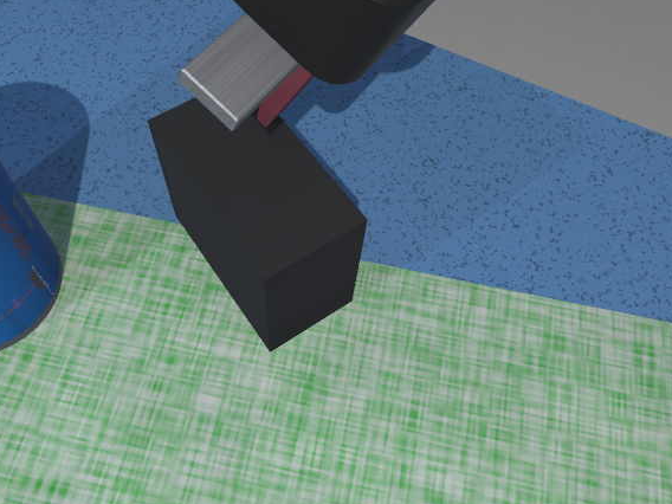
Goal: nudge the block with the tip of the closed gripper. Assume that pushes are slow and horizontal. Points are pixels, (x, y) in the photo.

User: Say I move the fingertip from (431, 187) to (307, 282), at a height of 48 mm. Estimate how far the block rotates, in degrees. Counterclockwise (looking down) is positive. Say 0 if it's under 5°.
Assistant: -28
